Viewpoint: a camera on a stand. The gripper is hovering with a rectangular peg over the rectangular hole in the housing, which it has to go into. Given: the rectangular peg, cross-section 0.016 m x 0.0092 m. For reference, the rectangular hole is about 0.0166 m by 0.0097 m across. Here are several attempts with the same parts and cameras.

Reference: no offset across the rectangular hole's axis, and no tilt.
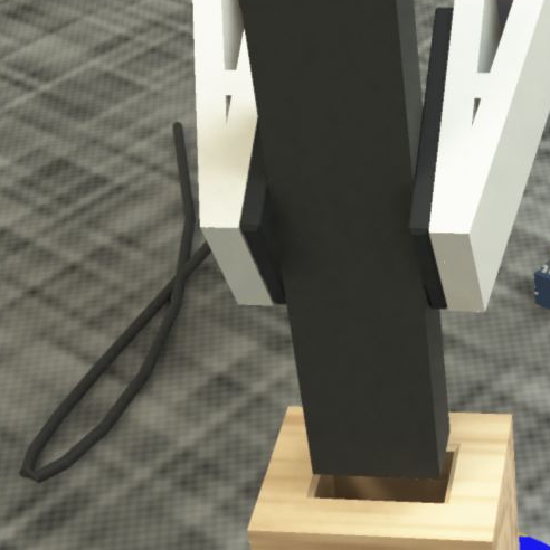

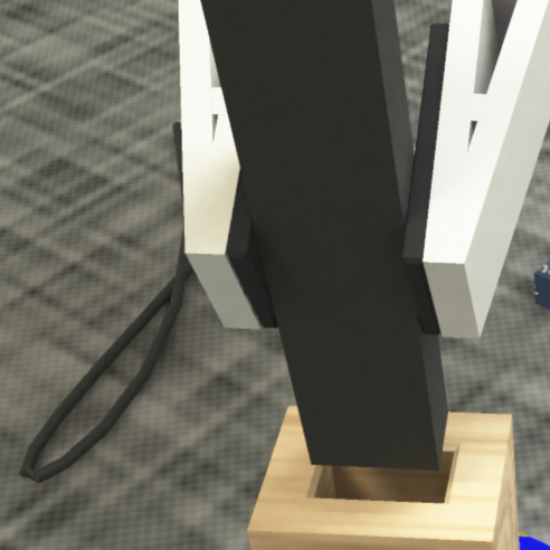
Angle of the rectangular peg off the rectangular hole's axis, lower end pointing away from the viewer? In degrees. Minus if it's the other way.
+10.3
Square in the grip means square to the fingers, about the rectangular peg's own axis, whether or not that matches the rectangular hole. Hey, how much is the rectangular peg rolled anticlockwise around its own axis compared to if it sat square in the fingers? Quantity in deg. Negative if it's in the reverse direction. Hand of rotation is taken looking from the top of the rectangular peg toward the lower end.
+0.1
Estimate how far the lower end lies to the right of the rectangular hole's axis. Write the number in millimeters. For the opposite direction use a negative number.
0
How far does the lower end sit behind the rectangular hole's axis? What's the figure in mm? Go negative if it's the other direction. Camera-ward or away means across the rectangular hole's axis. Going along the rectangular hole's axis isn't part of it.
0
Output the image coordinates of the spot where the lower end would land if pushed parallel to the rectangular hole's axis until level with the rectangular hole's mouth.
[384, 470]
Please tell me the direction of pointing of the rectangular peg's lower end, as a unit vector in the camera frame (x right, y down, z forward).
[0.06, 0.69, 0.72]

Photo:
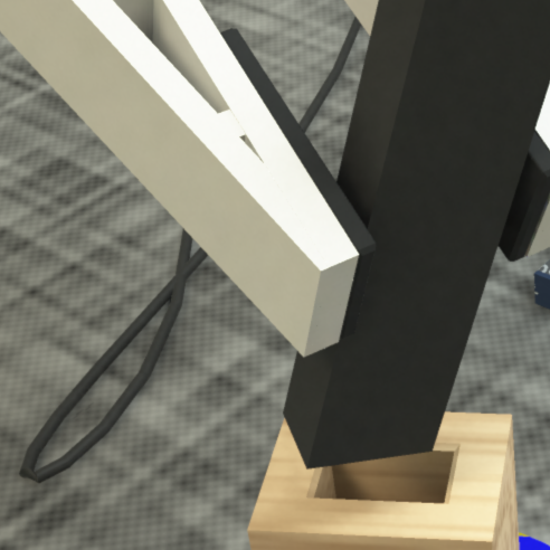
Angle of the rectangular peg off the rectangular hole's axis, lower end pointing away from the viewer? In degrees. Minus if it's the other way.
+5.7
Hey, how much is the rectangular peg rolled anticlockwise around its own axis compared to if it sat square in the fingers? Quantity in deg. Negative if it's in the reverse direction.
-11.3
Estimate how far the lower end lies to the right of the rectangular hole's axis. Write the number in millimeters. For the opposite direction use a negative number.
-3
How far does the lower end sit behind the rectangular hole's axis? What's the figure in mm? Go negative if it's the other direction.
-6
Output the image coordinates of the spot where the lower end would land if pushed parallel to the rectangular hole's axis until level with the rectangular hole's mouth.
[366, 503]
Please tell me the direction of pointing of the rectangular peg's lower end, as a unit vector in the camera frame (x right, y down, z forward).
[-0.24, 0.76, 0.61]

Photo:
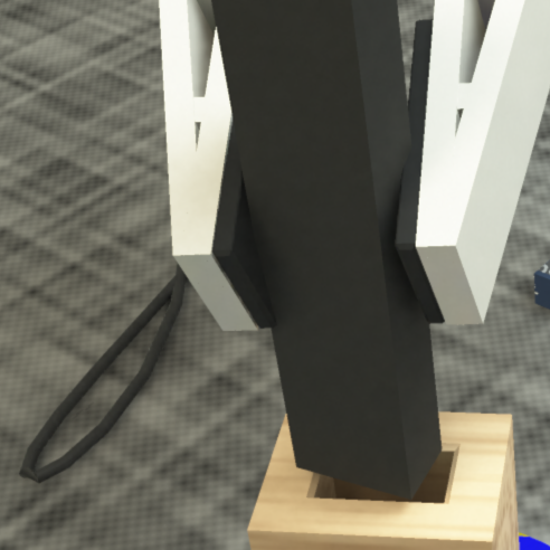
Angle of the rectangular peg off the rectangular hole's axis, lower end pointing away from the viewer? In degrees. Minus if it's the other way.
+3.1
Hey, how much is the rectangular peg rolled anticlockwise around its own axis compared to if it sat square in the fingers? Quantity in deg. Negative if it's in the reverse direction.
-16.8
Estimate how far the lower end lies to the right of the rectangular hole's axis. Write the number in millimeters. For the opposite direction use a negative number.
-2
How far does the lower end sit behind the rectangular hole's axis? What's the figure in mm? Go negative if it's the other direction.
0
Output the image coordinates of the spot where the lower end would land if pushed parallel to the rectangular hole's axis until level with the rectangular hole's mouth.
[371, 472]
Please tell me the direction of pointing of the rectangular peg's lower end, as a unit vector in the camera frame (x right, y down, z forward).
[0.05, 0.78, 0.62]

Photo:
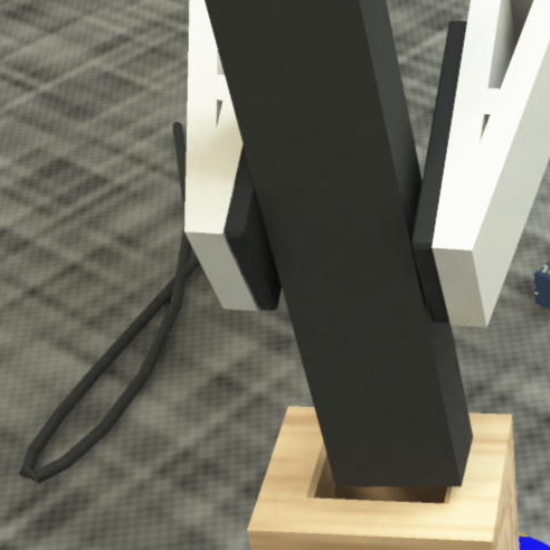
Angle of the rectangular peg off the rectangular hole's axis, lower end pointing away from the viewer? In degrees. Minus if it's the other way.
-1.4
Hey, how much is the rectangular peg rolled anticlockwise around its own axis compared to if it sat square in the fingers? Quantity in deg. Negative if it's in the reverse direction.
0.0
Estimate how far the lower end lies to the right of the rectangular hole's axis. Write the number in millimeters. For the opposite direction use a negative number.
+3
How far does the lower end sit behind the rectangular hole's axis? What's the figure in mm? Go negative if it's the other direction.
-2
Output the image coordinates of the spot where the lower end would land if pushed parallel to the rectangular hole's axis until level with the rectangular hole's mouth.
[407, 475]
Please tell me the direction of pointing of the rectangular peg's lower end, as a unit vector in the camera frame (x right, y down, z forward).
[0.14, 0.81, 0.56]

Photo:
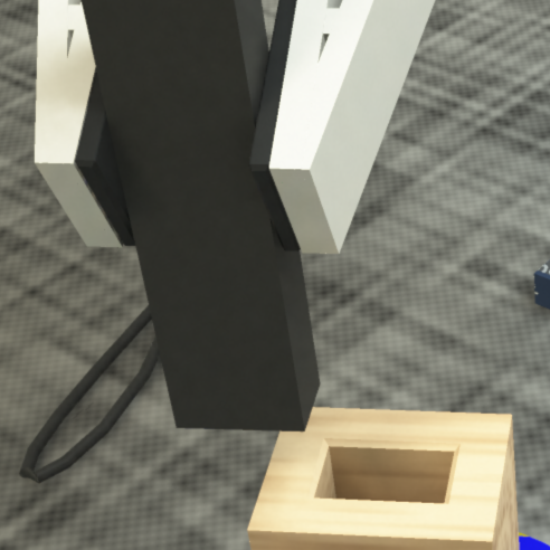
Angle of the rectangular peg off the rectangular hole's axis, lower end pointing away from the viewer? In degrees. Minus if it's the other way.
-1.2
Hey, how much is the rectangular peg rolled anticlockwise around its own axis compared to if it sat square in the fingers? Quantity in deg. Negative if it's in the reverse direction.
0.0
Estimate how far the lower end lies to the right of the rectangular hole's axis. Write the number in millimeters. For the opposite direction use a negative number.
-15
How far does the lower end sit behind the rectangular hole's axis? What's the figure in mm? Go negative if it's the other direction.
+3
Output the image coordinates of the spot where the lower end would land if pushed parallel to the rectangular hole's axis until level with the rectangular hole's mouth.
[261, 474]
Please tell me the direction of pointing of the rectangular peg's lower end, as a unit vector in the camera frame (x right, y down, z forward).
[0.06, 0.82, 0.56]

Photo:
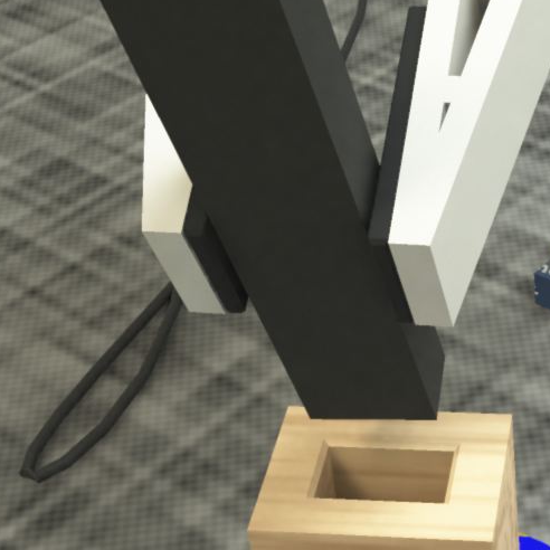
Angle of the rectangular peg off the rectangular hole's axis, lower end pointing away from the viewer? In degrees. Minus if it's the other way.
+18.1
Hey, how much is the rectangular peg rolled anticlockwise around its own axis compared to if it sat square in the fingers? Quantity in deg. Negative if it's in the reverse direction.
+1.9
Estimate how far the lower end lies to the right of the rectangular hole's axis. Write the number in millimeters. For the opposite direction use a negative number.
0
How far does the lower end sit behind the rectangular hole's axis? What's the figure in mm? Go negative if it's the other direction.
+3
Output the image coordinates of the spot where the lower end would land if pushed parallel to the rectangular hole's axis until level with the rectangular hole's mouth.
[386, 454]
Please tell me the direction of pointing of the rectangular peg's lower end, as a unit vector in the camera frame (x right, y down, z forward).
[0.16, 0.57, 0.80]

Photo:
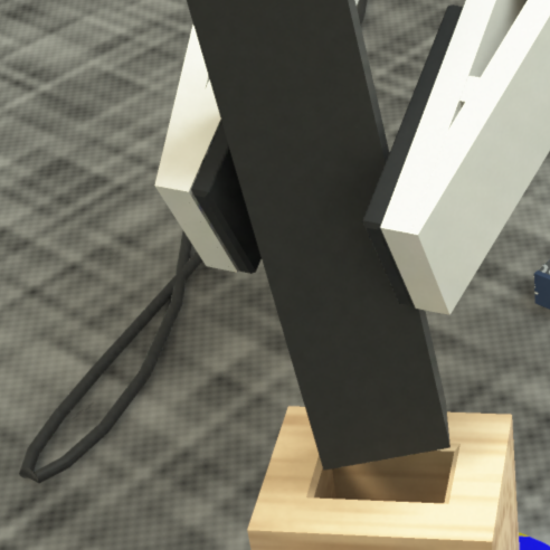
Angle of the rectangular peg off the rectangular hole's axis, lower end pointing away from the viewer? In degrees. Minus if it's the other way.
-1.8
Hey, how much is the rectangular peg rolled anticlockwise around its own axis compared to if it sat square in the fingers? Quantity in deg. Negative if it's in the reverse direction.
+24.9
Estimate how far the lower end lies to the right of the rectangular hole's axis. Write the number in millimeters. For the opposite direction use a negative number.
+1
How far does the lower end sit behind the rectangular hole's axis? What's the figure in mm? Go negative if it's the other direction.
+2
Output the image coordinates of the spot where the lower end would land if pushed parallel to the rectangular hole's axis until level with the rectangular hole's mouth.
[389, 461]
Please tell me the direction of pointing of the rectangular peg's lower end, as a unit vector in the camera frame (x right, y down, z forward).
[0.16, 0.81, 0.56]
